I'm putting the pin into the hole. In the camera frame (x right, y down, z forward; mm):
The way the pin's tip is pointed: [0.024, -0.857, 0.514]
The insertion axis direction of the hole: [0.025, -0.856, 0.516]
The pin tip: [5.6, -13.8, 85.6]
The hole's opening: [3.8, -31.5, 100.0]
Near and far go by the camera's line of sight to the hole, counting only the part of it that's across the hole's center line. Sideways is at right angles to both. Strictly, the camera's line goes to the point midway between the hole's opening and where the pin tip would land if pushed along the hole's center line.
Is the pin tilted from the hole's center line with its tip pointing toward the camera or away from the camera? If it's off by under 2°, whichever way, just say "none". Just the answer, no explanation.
none
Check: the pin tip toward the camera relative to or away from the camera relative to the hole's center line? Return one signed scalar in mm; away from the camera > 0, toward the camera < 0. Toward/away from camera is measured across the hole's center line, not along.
-3.1
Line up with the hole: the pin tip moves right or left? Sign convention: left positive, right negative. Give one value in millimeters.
2.5
